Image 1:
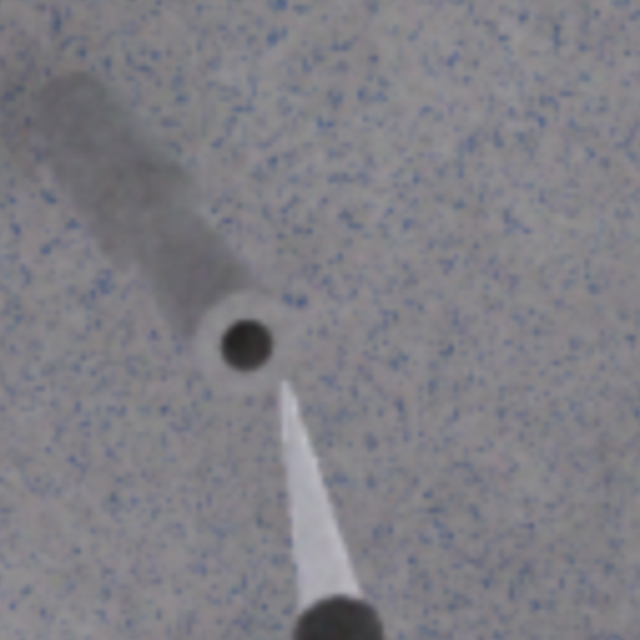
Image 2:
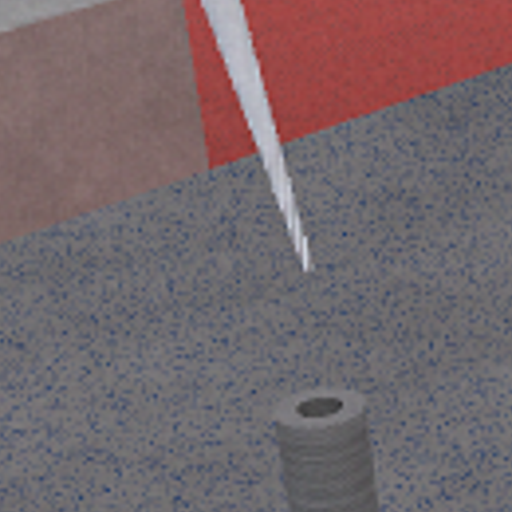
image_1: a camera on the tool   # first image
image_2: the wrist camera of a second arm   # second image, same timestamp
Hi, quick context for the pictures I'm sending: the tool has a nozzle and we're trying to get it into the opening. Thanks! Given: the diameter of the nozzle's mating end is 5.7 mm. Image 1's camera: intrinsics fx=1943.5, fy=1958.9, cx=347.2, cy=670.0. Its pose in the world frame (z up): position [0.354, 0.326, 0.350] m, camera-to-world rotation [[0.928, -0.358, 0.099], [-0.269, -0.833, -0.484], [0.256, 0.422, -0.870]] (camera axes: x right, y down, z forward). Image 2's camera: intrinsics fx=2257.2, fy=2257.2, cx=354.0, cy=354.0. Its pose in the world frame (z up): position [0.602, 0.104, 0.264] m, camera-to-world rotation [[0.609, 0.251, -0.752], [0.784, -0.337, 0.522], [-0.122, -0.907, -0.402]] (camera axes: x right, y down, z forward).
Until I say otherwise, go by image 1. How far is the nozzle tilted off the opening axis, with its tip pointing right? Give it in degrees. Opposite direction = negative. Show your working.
Tip at (283, 385)
30 mm back along its center line: (313, 525)
If it were straight, that would be at (357, 483)
The difference has a component of 42.6 px left
At about 10.59 px/mm, that's 42.6 / 10.59 = 4.0 mm
Its tail end leans asin(4.0 / 30) = 8° that way, so its tip points right
Final answer: 8
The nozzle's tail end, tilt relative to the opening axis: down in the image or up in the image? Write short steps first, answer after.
Tip at (283, 385)
30 mm back along its center line: (313, 525)
If it were straight, that would be at (357, 483)
The difference has a component of 40.8 px down in the image
At about 10.28 px/mm, that's 40.8 / 10.28 = 4.0 mm
Its tail end leans asin(4.0 / 30) = 8° that way, so its tip points up in the image
Final answer: Down
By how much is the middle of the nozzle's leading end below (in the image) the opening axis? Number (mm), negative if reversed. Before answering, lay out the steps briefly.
Tip at (283, 385), opening at (247, 345)
Gap along the axis ≈ 19.2 mm
Pushed straight in, it lands at (244, 334)
Its miss has a component of 11.2 px up in the image
Scale that way ≈ 8.63 px/mm
Offset = 11.2 / 8.63 = 1.3 mm
Final answer: -1.3
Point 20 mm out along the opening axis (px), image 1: (287, 399)
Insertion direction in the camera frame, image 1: [-0.26, -0.42, 0.87]
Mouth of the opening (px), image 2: (319, 407)
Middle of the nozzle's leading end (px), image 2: (308, 269)
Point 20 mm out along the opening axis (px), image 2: (299, 267)
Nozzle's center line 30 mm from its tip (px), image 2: (236, 48)
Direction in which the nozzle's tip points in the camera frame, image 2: [0.29, 0.90, 0.32]
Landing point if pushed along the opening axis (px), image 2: (327, 404)
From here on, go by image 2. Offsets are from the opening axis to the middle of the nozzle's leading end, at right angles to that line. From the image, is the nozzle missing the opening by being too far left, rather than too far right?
No
